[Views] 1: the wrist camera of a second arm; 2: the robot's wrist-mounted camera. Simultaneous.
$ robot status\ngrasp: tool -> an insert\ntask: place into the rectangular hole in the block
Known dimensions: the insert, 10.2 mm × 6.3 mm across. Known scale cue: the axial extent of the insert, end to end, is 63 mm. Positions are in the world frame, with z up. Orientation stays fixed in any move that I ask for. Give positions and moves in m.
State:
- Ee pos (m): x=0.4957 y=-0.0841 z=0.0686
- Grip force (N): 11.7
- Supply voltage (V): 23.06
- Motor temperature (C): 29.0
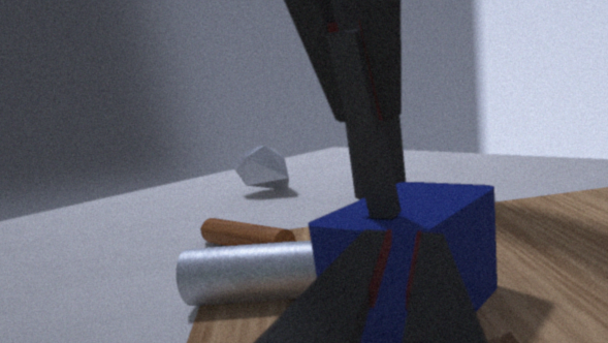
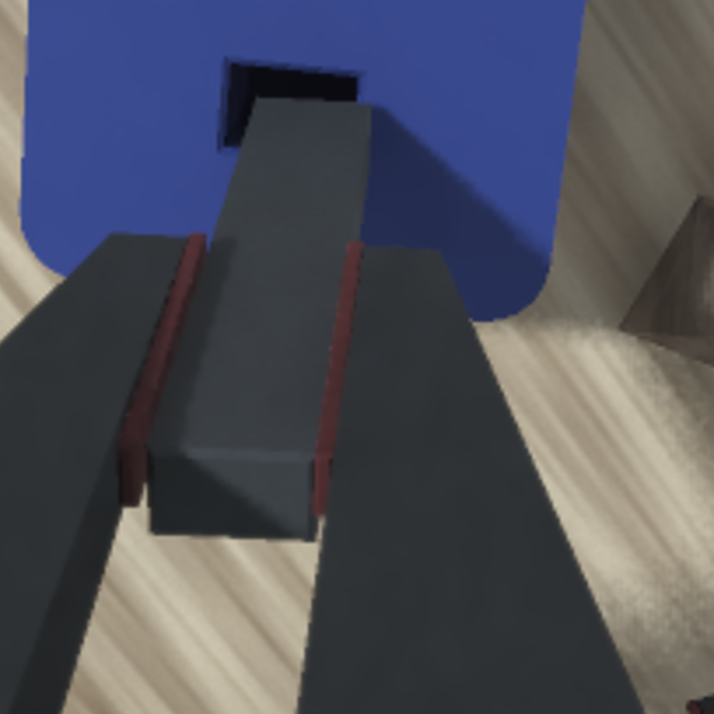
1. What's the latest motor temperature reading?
29.0 C
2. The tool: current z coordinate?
0.0686
